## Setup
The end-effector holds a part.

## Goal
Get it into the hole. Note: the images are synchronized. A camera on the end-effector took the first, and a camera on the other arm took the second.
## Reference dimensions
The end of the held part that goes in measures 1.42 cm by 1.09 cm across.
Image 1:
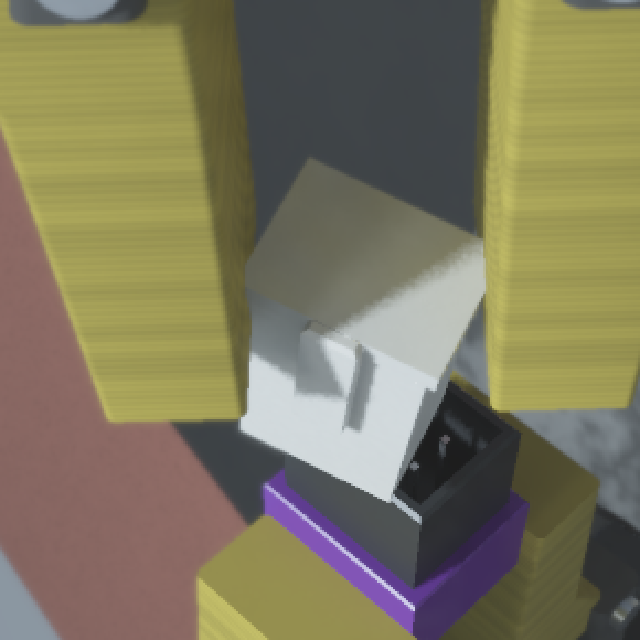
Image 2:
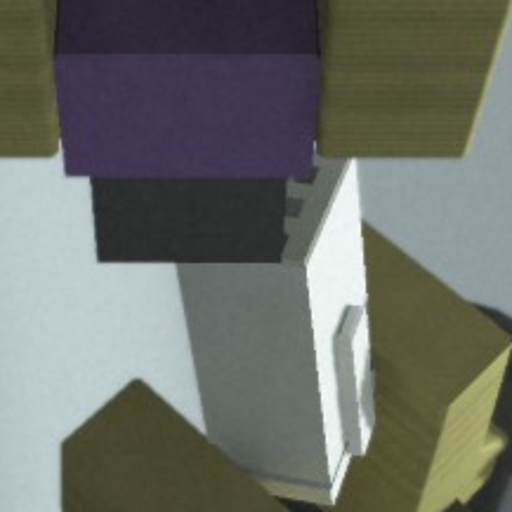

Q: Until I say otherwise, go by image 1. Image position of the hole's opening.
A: (402, 421)
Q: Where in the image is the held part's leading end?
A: (342, 415)
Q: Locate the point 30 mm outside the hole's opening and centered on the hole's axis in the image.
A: (421, 186)
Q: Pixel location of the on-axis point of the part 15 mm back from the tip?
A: (357, 341)
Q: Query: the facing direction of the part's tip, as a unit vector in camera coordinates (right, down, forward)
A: [-0.09, 0.35, 0.93]
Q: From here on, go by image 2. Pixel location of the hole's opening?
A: (189, 177)
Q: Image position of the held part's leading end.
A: (265, 198)
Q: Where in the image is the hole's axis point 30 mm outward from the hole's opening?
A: (191, 384)
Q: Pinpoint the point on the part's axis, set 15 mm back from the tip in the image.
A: (282, 331)
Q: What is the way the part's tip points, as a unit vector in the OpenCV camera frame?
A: [-0.12, -0.76, -0.64]
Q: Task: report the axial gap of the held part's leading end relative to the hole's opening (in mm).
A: 5
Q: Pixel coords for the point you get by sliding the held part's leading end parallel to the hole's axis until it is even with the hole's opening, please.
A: (267, 158)
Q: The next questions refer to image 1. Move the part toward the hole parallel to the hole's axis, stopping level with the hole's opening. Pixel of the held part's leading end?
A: (341, 447)
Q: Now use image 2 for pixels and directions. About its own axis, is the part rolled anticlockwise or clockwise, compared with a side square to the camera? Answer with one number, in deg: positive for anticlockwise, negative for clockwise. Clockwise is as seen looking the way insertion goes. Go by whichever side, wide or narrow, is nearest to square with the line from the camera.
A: +22.1
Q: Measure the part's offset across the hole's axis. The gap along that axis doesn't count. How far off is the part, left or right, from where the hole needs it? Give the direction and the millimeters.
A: 6 mm right
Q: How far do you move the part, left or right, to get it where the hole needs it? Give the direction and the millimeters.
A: 6 mm left
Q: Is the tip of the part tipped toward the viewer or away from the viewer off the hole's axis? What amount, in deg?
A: 11.8° away
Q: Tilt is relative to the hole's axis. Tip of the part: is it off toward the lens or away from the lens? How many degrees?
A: Away from the lens, 11.8°
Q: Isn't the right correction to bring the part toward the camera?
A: Yes
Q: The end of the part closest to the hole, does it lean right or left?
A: It leans left.
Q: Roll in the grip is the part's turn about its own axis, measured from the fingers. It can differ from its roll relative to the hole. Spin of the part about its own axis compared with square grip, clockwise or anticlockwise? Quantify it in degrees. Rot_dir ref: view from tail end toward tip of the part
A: 27.2° clockwise
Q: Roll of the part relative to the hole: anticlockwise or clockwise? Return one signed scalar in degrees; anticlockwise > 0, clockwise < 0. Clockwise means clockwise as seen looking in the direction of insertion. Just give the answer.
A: +18.3
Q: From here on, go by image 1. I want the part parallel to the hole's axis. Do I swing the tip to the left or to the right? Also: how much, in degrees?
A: 4.3° right
